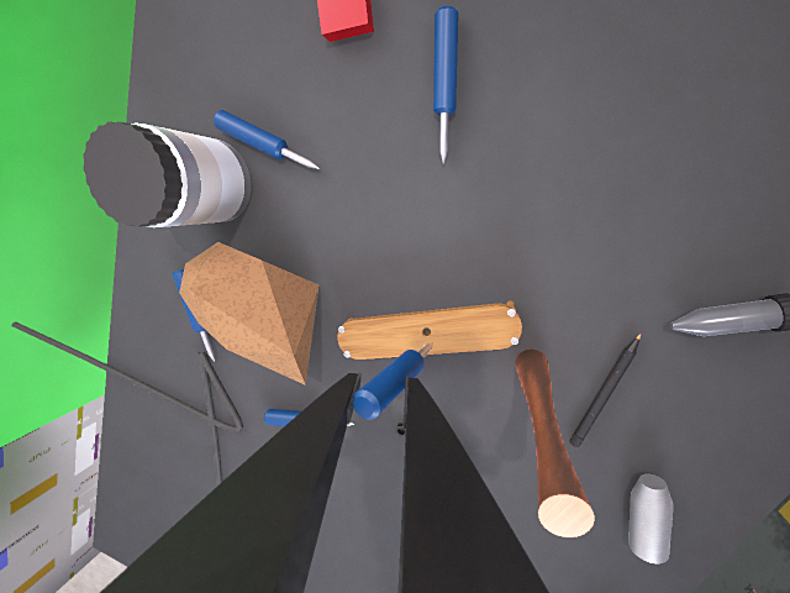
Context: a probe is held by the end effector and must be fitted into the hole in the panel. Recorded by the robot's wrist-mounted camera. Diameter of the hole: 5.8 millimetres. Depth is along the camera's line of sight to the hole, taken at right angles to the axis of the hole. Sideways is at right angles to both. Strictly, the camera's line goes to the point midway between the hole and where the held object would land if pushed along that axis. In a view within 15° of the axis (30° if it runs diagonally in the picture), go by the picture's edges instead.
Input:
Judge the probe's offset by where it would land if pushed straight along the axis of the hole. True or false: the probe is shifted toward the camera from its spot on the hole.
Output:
True
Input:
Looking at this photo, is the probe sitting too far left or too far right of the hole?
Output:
It's sitting too far right.
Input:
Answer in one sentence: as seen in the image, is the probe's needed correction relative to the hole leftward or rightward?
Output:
Its needed correction is leftward.
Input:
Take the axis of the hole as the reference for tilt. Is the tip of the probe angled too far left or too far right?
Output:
Too far right
